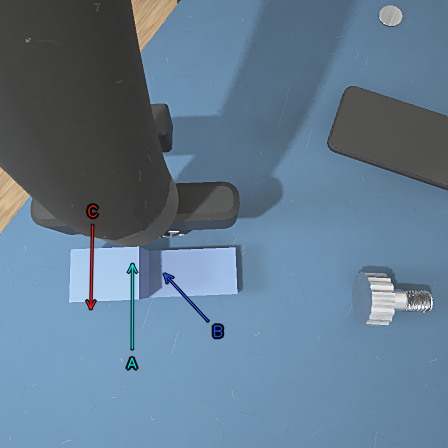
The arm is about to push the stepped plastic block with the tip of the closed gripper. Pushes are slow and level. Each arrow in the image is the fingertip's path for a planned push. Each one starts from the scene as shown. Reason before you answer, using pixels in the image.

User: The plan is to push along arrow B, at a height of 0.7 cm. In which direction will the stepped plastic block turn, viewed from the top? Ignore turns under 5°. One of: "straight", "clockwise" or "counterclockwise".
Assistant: Center of mass: [139, 274]
Path: [207, 321] to [164, 274]
Looking along the push, its line passes 1.5 cm right of the center of mass.
Pushing on the right turns it counterclockwise.
Answer: counterclockwise

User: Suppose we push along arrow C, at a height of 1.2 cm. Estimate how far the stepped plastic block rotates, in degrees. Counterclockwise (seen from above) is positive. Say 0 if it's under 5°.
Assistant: Center of mass: [139, 274]
Path: [92, 225] to [90, 308]
Looking along the push, its line passes 4.8 cm right of the center of mass.
Pushing on the right turns it counterclockwise.
Answer: 44
